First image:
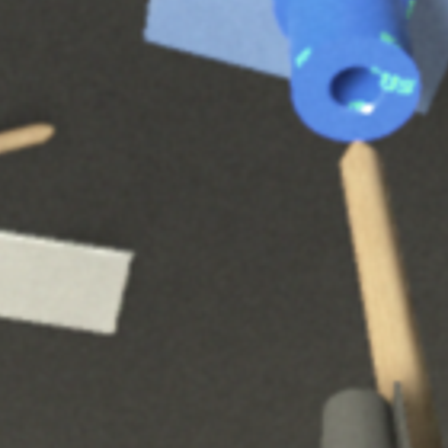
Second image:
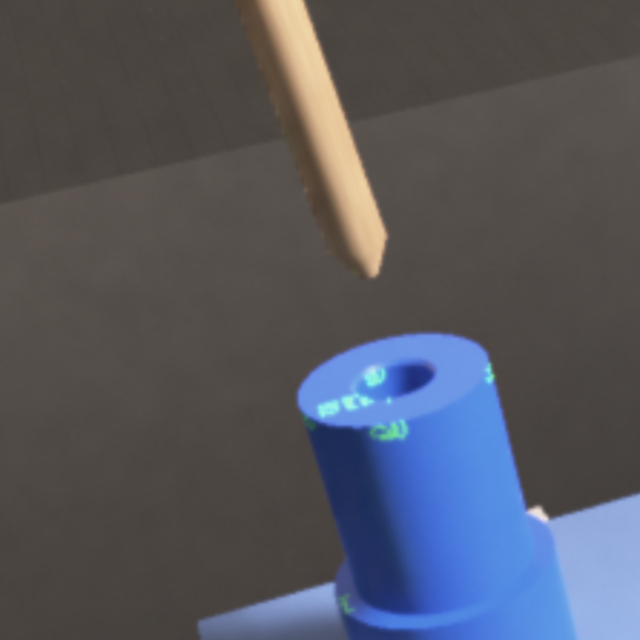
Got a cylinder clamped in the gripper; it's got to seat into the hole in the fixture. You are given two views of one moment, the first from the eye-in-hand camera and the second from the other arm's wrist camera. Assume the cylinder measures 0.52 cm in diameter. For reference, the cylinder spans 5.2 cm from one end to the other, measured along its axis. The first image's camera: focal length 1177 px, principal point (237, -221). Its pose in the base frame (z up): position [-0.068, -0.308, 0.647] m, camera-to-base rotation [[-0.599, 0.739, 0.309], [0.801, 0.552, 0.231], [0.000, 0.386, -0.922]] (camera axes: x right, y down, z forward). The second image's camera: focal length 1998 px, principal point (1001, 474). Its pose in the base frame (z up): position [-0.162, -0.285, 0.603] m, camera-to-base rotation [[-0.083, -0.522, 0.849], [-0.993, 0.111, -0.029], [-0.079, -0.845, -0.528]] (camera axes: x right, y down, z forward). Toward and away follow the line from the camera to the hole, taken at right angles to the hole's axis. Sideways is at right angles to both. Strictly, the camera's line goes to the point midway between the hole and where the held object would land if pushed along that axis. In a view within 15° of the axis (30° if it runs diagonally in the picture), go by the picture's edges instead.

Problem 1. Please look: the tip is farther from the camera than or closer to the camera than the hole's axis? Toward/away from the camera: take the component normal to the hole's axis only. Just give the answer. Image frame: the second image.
Farther

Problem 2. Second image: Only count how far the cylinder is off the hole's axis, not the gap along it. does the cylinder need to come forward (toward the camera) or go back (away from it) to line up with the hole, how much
forward, 1.0 mm

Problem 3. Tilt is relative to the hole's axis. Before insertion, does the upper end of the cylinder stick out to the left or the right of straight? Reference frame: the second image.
left

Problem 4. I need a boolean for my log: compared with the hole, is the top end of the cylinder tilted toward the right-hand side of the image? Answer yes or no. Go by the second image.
no

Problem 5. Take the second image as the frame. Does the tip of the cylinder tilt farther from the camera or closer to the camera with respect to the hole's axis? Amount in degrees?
Closer, 3 degrees

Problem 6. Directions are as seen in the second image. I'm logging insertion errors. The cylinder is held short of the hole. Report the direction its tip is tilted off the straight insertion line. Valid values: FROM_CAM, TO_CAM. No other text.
TO_CAM
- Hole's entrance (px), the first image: (356, 89)
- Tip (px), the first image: (358, 145)
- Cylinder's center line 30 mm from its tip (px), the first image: (399, 359)
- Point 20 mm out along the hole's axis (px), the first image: (371, 196)
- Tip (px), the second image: (368, 275)
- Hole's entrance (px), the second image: (393, 378)
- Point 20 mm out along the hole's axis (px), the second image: (337, 176)
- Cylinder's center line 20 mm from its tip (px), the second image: (290, 61)
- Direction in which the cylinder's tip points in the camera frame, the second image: [0.17, 0.85, 0.50]
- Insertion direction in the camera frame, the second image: [0.08, 0.85, 0.53]
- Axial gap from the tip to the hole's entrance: 10.0 mm
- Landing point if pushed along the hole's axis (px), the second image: (395, 373)
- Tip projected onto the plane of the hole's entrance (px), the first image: (351, 94)

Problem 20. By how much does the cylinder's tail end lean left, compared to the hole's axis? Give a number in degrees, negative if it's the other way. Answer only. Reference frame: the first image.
-2
